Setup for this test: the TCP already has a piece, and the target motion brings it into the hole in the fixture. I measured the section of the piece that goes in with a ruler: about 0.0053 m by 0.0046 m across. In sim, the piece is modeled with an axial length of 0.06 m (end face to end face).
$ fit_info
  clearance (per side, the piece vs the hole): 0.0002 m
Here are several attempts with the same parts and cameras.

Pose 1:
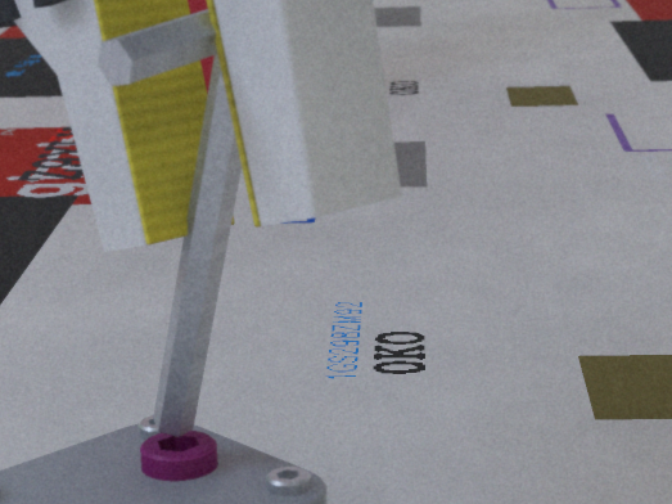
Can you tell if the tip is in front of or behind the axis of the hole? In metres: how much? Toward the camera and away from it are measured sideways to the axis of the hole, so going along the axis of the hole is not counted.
Behind, 0.001 m

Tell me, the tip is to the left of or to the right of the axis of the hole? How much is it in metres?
Left, 0.001 m

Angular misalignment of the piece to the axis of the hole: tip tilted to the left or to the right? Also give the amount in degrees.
Left, 11°

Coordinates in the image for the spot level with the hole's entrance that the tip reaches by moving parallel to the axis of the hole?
x=173, y=440

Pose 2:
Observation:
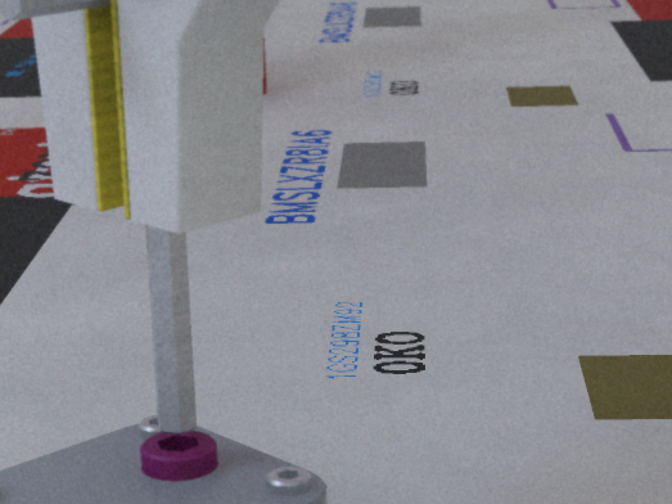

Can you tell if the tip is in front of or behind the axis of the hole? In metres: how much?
0.000 m

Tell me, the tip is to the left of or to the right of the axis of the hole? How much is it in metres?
0.000 m

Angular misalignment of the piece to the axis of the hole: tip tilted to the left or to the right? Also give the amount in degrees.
0°

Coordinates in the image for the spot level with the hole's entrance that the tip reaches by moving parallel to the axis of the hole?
x=178, y=443

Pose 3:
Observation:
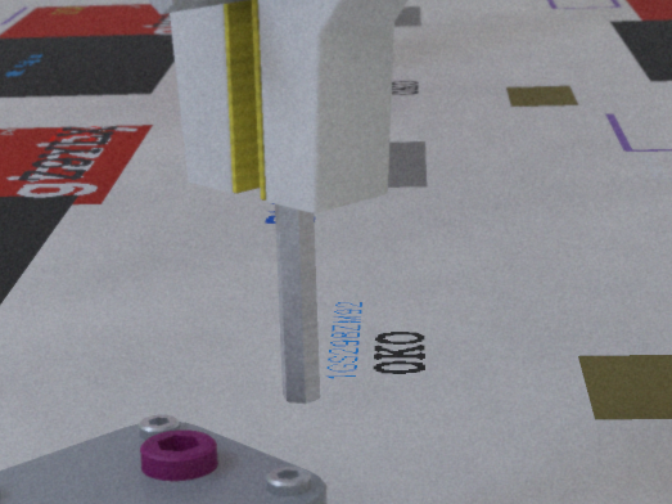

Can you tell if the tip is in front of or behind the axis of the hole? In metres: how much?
Behind, 0.013 m

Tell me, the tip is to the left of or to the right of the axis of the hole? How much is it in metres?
Right, 0.016 m

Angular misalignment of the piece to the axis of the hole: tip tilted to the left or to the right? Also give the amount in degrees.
0°

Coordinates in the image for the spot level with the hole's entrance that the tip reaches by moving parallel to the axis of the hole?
x=301, y=399

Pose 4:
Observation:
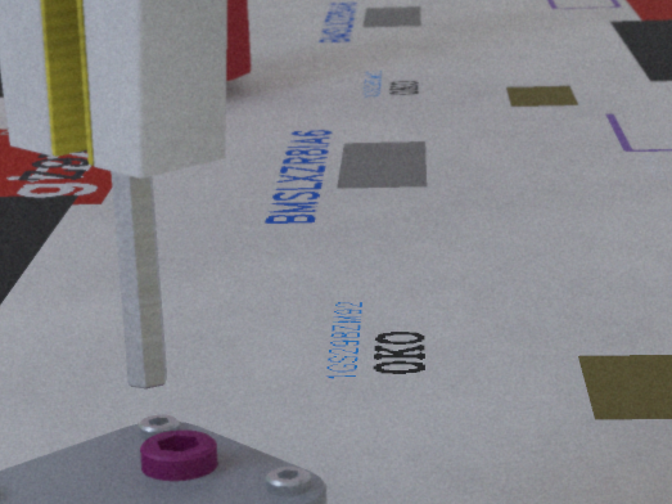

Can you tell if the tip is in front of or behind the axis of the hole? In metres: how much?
In front, 0.001 m

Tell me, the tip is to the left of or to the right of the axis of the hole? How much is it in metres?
Left, 0.003 m

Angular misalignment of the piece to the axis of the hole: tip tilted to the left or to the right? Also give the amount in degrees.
Right, 1°

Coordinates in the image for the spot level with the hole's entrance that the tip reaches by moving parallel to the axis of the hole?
x=152, y=447

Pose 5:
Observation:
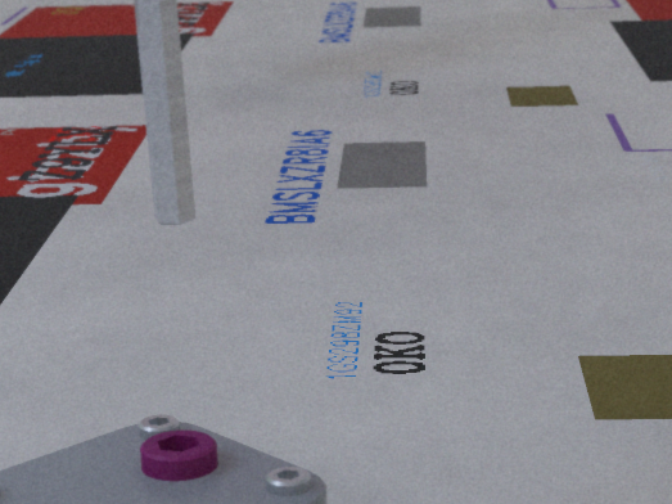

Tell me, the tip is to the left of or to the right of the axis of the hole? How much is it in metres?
Right, 0.001 m

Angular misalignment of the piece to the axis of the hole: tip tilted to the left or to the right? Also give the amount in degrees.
Right, 2°

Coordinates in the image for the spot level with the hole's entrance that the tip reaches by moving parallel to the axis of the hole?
x=188, y=442

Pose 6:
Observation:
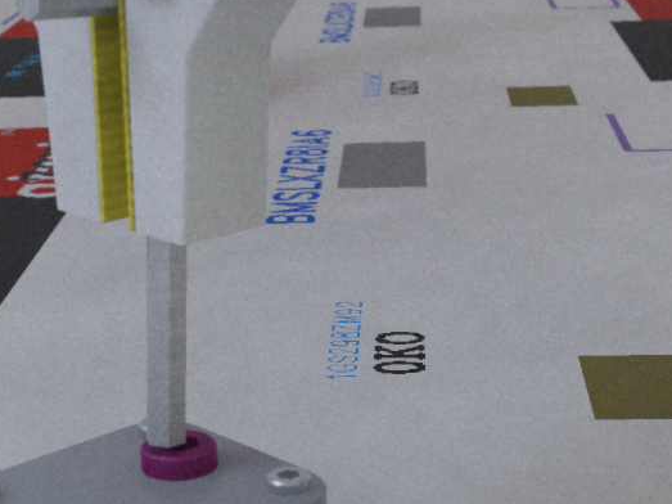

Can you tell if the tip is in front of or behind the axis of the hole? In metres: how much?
In front, 0.001 m

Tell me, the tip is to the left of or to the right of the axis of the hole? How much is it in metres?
Left, 0.002 m

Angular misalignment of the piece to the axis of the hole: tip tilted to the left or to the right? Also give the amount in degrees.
Left, 4°

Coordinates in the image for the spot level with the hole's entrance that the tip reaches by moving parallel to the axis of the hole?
x=166, y=447

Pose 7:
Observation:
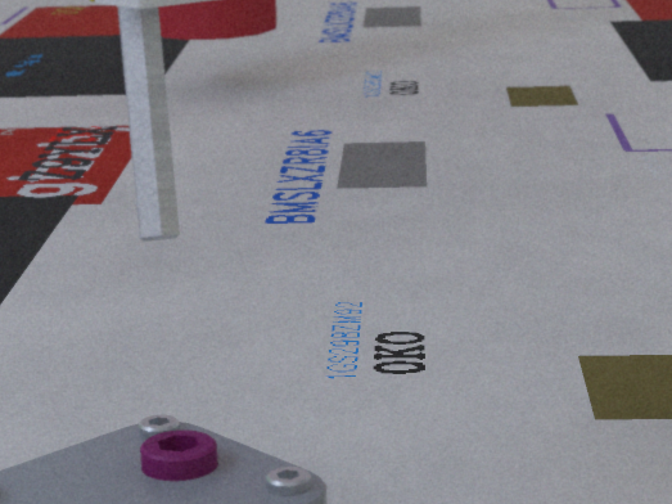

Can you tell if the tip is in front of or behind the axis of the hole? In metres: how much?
In front, 0.005 m

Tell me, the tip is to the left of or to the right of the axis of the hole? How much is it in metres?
Left, 0.001 m

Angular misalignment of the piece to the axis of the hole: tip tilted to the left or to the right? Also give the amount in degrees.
Right, 2°

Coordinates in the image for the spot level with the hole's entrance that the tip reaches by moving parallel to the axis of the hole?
x=173, y=457

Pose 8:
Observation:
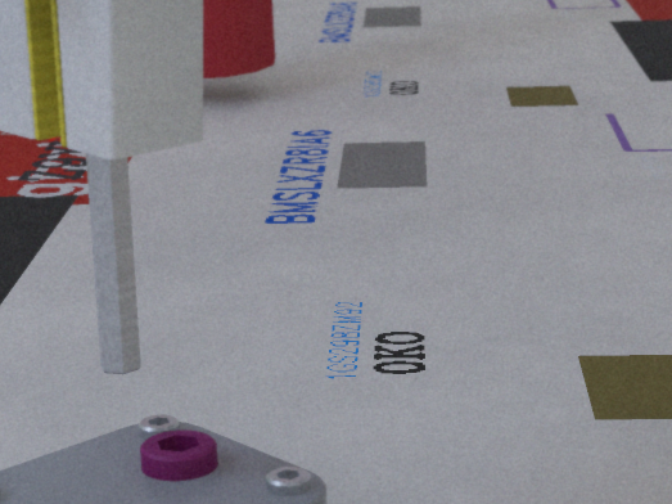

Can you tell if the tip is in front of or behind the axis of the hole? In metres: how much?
In front, 0.004 m

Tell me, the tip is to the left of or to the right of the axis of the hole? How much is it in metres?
Left, 0.007 m

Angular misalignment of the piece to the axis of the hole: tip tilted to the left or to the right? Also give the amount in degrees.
0°

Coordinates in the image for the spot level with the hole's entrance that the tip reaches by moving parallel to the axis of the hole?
x=127, y=460
